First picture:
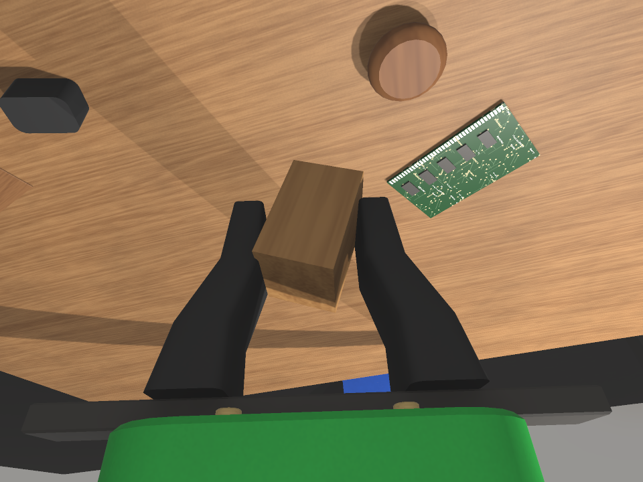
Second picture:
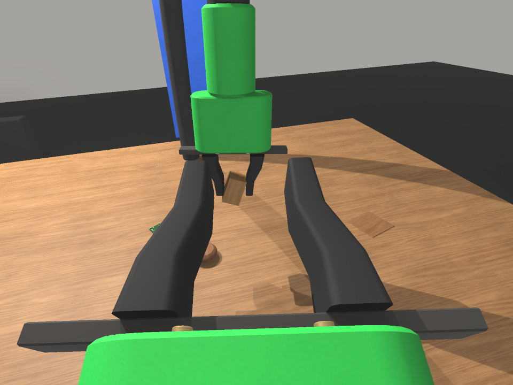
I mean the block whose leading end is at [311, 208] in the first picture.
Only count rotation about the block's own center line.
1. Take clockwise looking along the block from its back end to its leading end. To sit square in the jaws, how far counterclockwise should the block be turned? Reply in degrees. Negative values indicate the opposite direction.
-18
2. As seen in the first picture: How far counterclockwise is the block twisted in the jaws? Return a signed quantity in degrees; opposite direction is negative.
-18
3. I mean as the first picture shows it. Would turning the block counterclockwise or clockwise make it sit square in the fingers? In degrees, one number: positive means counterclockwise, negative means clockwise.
18
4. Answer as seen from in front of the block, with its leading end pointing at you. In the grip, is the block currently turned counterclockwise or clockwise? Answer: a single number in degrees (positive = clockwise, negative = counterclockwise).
18
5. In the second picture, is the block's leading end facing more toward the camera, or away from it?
Toward
